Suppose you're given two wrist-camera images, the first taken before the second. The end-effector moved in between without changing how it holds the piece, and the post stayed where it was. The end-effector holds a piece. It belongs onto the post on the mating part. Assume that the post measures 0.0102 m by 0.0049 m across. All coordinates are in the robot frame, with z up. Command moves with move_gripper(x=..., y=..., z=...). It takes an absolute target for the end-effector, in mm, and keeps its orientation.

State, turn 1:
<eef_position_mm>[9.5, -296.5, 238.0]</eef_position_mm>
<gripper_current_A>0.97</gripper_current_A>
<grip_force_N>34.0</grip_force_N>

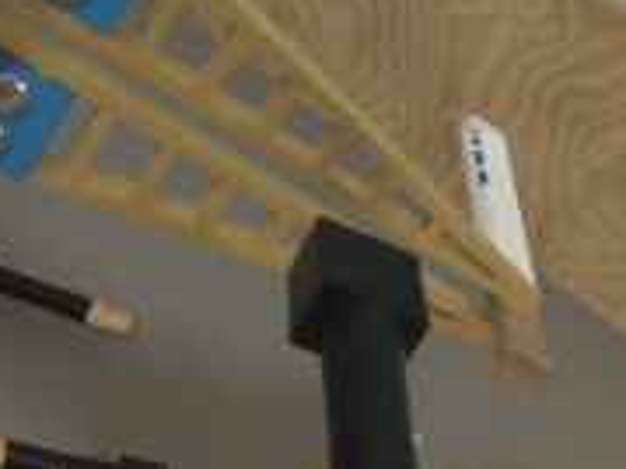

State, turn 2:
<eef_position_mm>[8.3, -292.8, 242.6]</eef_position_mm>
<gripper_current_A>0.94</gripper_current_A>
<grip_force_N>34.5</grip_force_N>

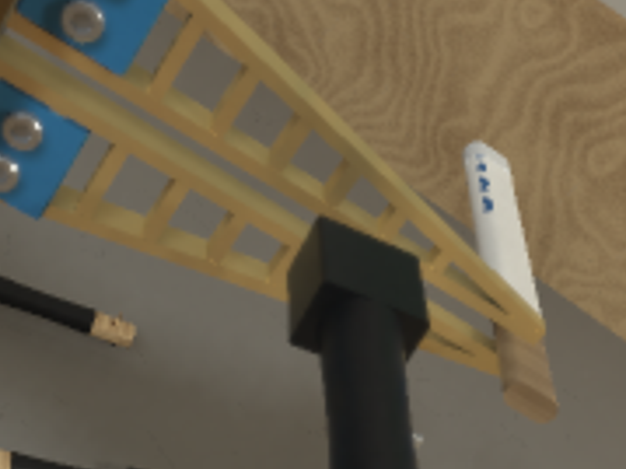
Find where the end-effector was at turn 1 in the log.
[9.5, -296.5, 238.0]
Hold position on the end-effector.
move_gripper(x=8.3, y=-292.8, z=242.6)
